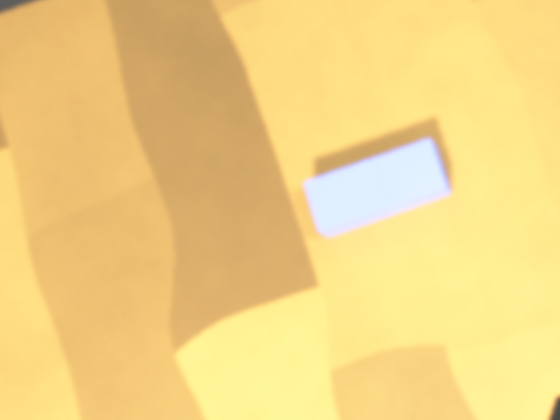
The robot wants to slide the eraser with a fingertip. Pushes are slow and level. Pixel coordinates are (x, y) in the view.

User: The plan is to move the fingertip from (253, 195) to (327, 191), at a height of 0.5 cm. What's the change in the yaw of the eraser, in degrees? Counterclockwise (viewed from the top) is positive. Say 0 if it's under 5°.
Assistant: 0
